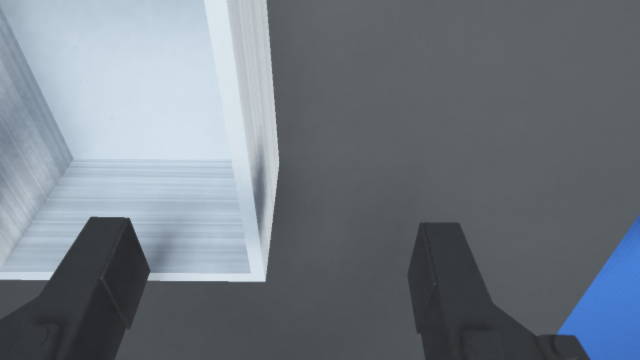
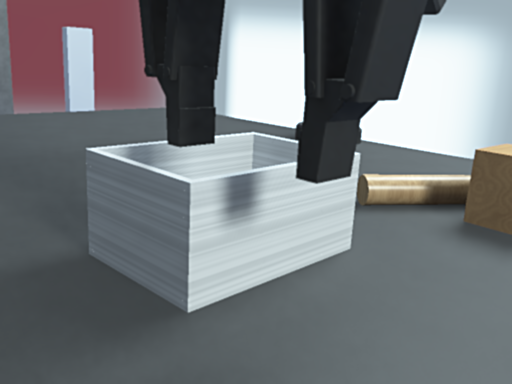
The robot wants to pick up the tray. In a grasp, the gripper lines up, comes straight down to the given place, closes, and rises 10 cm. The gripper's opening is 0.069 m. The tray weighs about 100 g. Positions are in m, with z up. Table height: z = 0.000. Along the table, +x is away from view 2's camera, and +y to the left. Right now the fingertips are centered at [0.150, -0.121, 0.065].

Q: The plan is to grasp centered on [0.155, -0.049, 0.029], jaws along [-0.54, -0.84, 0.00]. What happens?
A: A finger hits the tray on the way in.
